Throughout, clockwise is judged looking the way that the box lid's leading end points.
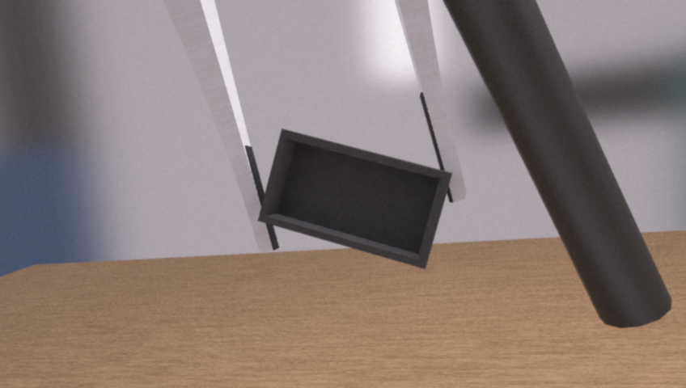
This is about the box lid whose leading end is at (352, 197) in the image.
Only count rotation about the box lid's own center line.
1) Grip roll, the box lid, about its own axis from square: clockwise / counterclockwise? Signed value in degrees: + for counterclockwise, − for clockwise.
31
